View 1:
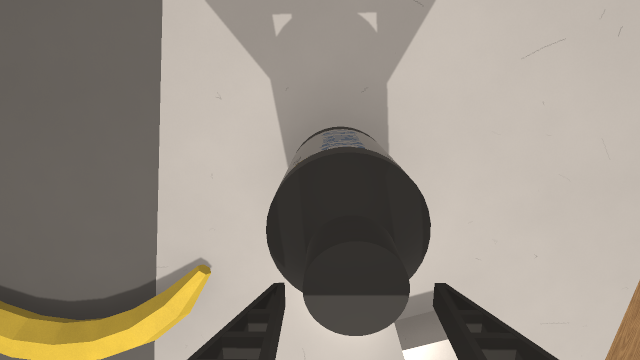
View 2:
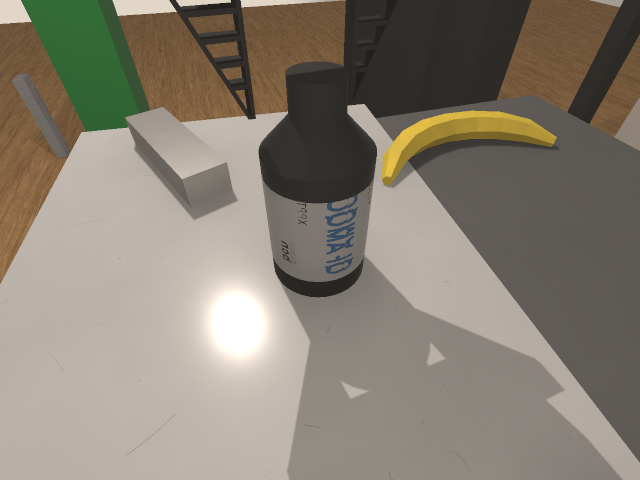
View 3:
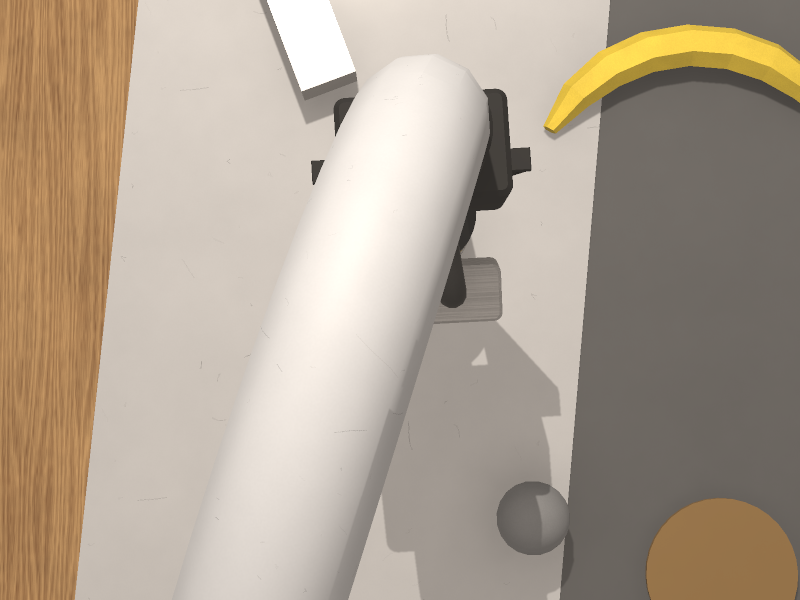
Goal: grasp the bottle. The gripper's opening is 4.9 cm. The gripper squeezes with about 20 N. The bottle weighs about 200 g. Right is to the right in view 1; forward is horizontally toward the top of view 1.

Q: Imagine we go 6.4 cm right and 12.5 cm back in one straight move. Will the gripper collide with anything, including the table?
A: No
